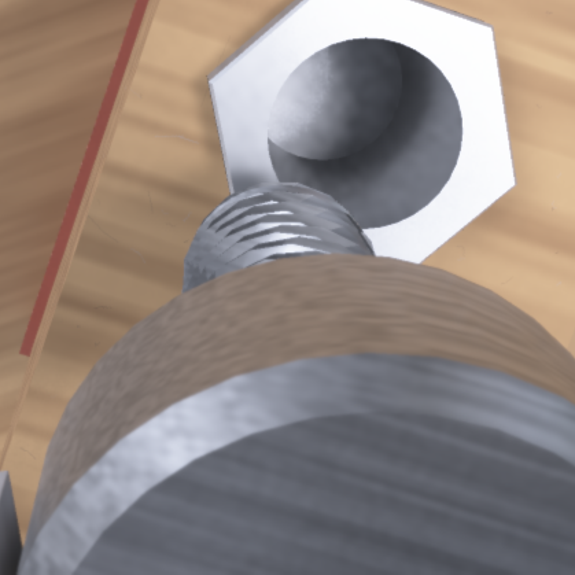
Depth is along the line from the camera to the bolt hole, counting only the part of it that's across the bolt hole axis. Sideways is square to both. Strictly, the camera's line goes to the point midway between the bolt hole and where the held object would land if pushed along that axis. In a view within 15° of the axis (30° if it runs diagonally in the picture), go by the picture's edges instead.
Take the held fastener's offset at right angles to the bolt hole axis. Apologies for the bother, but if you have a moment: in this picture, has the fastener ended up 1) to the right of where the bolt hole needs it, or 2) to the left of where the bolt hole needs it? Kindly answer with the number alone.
2
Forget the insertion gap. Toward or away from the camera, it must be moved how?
Toward the camera
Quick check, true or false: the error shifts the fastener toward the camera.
False
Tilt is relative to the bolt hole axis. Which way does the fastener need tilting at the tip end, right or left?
Left
